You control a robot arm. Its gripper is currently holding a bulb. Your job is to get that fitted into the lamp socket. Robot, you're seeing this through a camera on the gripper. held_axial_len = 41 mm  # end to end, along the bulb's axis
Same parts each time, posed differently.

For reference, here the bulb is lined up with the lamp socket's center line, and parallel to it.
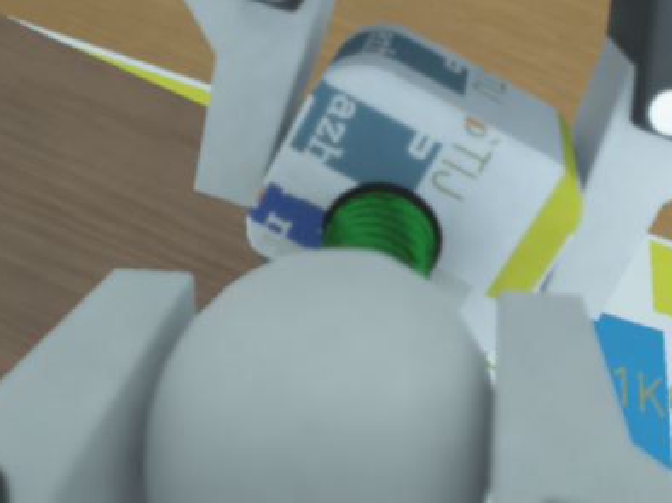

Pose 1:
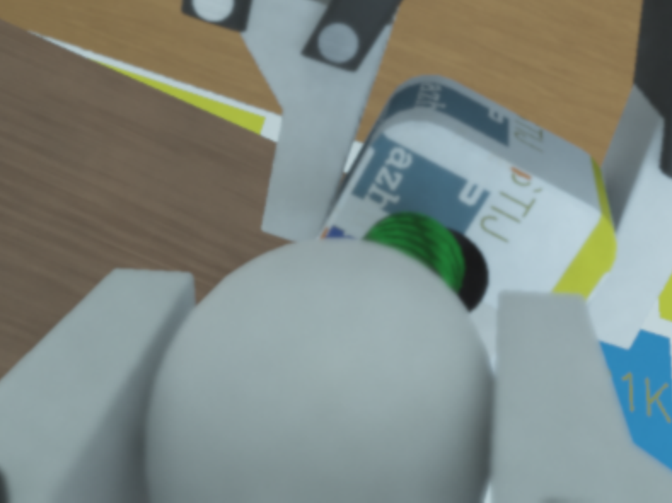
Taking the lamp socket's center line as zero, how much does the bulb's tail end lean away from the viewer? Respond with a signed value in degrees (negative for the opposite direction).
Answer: -6

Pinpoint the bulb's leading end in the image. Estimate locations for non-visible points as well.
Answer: [411, 260]

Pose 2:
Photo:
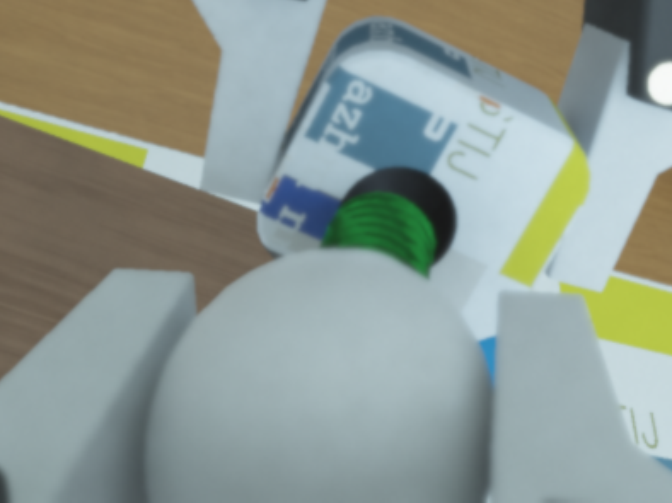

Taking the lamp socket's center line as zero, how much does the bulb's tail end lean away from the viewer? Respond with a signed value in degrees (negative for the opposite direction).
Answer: 3

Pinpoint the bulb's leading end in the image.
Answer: [381, 238]

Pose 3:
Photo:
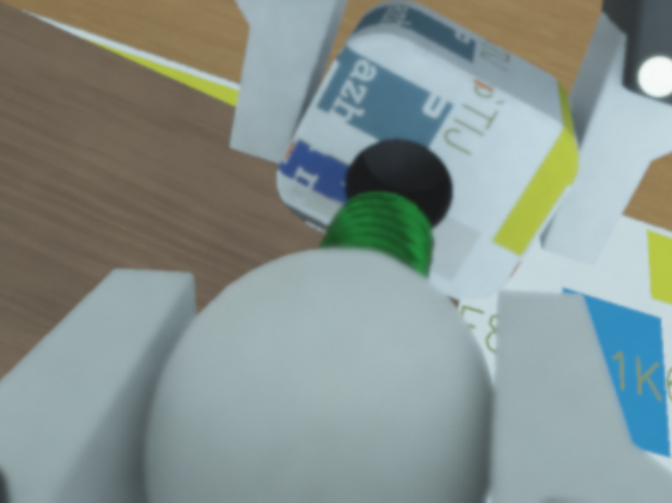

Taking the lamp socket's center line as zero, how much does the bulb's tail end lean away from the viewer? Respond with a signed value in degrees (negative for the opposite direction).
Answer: 0

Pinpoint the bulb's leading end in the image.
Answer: [381, 238]

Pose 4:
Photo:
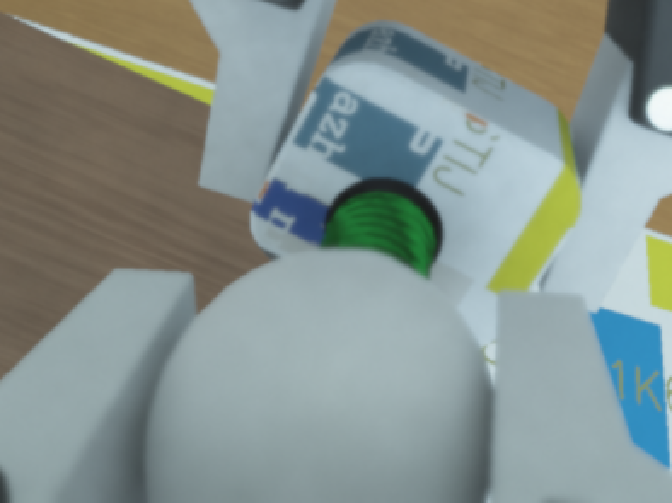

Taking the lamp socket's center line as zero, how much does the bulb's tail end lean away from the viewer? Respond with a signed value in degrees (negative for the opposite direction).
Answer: 0

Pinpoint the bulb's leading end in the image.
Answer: [381, 238]

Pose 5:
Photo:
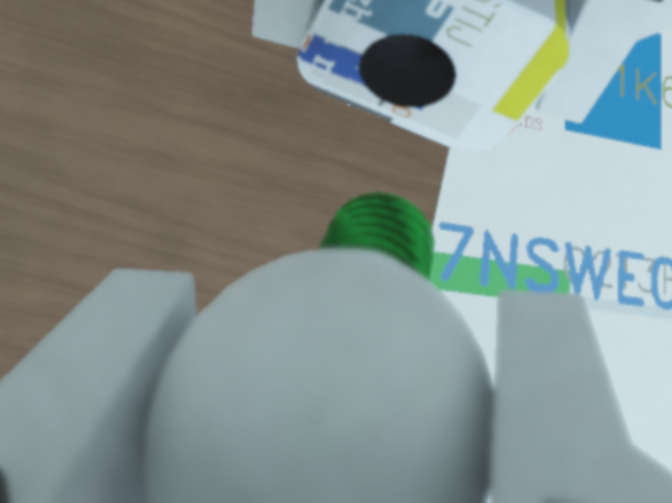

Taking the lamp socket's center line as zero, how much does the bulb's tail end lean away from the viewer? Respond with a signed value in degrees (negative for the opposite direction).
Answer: -21

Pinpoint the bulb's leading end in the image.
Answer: [381, 238]

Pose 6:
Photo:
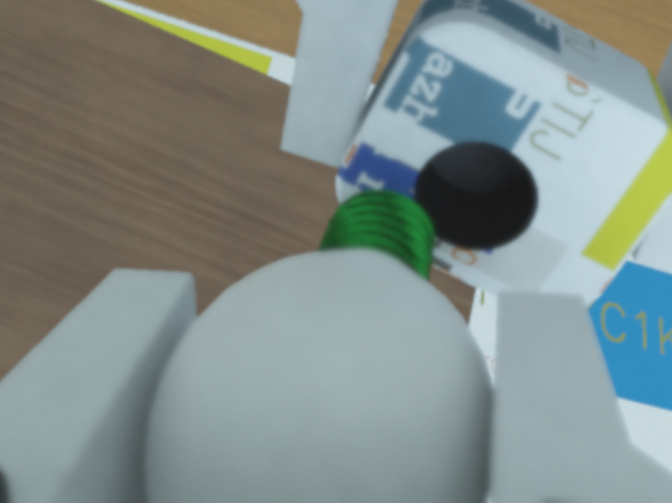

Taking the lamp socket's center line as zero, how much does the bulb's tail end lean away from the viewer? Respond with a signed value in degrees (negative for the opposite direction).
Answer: -2

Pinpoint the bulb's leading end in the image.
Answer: [381, 234]

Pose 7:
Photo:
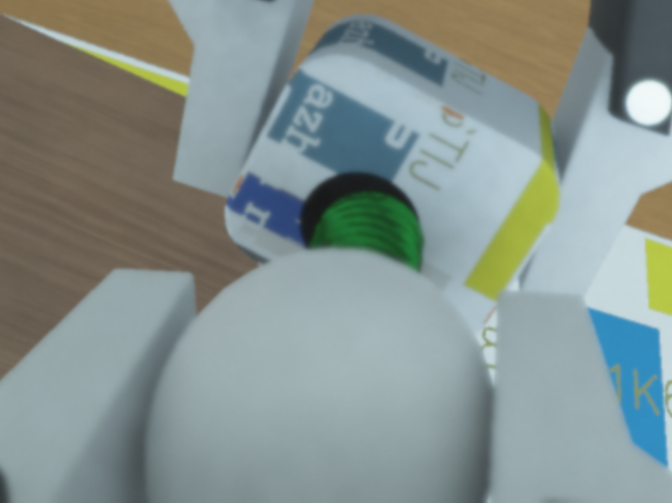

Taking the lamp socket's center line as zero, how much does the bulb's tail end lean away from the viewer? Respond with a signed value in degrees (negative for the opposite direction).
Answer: -1

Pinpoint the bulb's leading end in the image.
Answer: [370, 238]
